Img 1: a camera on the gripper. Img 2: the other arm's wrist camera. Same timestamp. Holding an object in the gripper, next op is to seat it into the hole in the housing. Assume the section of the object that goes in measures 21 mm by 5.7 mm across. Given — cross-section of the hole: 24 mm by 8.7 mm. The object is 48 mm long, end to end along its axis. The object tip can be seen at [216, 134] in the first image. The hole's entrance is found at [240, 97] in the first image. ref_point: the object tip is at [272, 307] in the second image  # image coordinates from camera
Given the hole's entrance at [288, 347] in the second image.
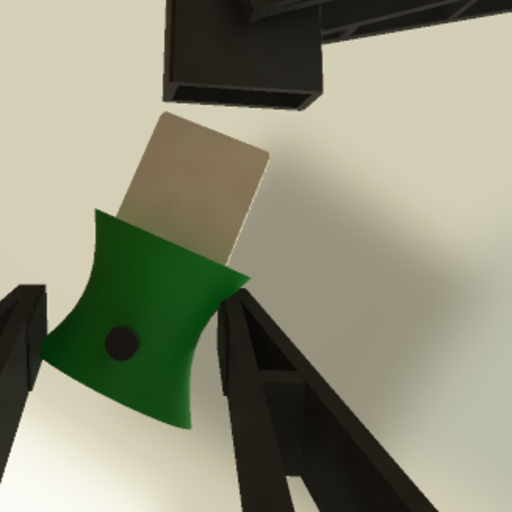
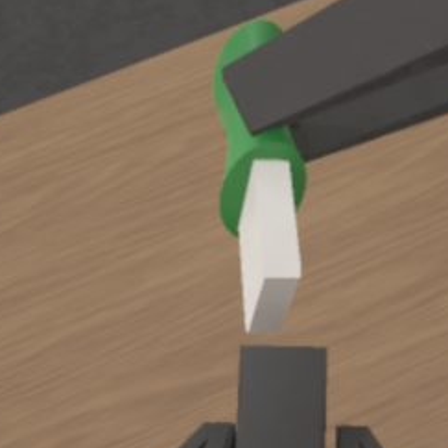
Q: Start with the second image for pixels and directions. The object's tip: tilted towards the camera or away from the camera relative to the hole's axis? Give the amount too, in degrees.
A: towards, 21 deg
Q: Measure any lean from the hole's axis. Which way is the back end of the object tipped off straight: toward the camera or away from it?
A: The back end is tipped away from the camera.
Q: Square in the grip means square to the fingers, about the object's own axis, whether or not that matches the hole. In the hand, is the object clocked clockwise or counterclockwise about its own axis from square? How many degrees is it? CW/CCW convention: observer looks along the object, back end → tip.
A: counterclockwise, 8 deg
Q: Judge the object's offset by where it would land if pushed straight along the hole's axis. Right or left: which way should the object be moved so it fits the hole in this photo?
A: right
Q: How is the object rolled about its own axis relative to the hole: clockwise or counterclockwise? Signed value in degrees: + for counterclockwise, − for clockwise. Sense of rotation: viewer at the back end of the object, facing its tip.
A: 13
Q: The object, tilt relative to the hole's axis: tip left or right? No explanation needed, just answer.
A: right
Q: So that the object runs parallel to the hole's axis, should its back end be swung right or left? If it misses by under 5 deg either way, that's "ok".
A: right
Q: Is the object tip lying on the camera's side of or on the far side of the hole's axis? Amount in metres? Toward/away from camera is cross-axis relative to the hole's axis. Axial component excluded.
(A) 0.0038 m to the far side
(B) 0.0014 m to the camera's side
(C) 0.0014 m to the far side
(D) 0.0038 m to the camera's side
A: A
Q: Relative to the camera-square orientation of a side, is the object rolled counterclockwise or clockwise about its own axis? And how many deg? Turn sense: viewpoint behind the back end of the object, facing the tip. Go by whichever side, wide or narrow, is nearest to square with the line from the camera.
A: counterclockwise, 11 deg
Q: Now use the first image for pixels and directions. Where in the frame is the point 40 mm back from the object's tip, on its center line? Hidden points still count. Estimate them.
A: [128, 342]
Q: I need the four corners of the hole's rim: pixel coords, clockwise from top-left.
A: [178, 85], [312, 94], [297, 108], [171, 99]
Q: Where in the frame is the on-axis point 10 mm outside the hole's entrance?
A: [240, 150]
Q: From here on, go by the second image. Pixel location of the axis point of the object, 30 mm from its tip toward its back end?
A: [258, 155]
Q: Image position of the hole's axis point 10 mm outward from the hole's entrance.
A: [289, 283]
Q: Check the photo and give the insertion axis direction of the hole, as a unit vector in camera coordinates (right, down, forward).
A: [-0.02, 0.99, -0.17]
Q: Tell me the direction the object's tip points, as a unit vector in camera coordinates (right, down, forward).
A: [0.11, 0.85, -0.51]
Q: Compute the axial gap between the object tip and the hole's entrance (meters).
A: 0.0065 m
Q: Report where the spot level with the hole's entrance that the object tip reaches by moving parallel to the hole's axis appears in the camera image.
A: [270, 347]
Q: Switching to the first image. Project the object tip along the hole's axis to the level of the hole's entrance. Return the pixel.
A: [217, 100]
